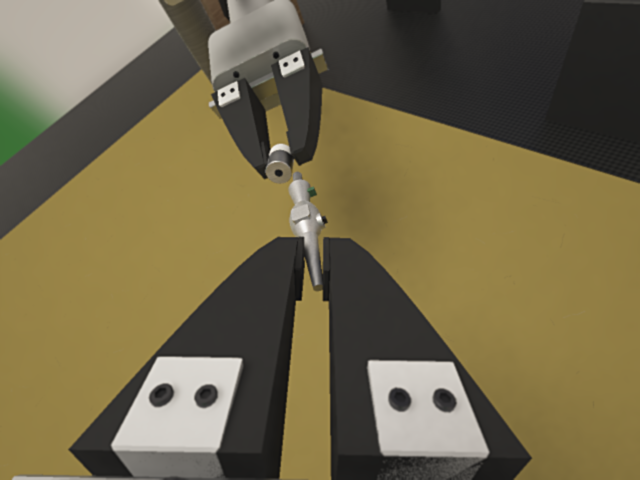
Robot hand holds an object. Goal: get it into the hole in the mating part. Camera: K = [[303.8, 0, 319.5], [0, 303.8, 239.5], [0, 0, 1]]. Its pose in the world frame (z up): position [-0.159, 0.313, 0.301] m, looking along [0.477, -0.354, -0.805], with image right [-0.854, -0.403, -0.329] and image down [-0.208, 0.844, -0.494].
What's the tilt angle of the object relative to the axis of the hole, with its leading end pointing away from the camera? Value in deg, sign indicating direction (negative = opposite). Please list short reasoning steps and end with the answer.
Leading end at [297, 175]
50 mm back along its center line: [308, 236]
If it were straight, that would be at [289, 241]
The difference has a component of 6.1 px nearer to the camera
At about 1.68 px/mm, that's 6.1 / 1.68 = 3.6 mm
Its tail end leans asin(3.6 / 50) = 4° that way, so its leading end points further from the camera
So: +4
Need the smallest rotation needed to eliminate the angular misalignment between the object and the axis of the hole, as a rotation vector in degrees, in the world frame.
[0, 2, -9]
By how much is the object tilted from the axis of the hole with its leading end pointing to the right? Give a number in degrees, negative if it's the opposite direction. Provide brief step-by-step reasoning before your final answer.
Leading end at [297, 175]
50 mm back along its center line: [308, 236]
If it were straight, that would be at [289, 241]
The difference has a component of 18.2 px to the right
At about 2.36 px/mm, that's 18.2 / 2.36 = 7.7 mm
Its tail end leans asin(7.7 / 50) = 9° that way, so its leading end points to the left
So: -9
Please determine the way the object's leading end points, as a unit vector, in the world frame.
[0.62, -0.76, -0.20]
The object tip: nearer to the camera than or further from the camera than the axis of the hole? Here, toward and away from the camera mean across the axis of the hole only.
Nearer
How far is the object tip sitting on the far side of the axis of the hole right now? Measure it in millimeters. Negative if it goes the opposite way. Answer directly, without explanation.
-20.0
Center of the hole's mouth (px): [278, 173]
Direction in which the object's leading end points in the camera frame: [-0.15, -0.67, 0.73]
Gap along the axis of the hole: 29.3 mm
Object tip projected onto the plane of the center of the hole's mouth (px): [300, 148]
